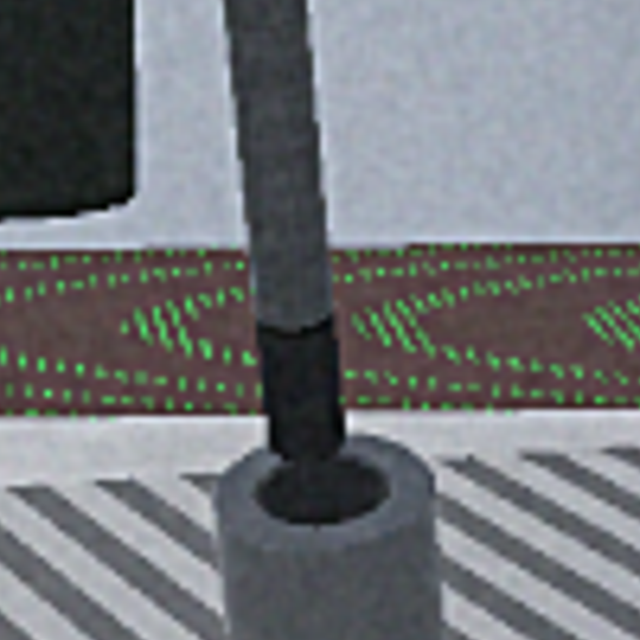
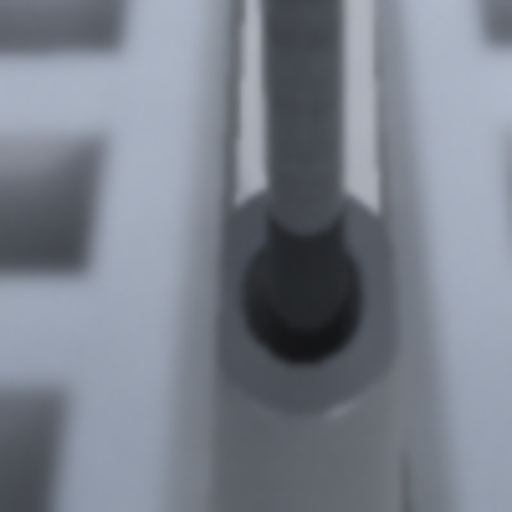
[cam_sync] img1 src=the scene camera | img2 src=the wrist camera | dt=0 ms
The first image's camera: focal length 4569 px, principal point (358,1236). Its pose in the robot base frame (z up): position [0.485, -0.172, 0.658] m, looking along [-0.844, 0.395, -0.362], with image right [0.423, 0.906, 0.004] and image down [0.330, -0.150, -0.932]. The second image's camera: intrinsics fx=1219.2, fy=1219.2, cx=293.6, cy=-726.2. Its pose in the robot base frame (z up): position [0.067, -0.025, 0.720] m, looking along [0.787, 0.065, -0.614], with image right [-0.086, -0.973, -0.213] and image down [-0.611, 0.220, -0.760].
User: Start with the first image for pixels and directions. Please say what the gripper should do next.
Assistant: Shift the held pen 1.8 mm toward the viewer. Then guide it straight in.
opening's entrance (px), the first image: (322,488)
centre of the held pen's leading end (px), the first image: (307,448)
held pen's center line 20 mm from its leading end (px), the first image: (289,258)
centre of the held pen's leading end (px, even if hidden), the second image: (306,291)
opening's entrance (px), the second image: (302,289)
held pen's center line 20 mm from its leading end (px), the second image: (305,155)
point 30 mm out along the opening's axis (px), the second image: (299,84)
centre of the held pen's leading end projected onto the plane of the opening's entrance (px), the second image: (307,312)
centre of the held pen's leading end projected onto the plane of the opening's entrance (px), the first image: (310,479)
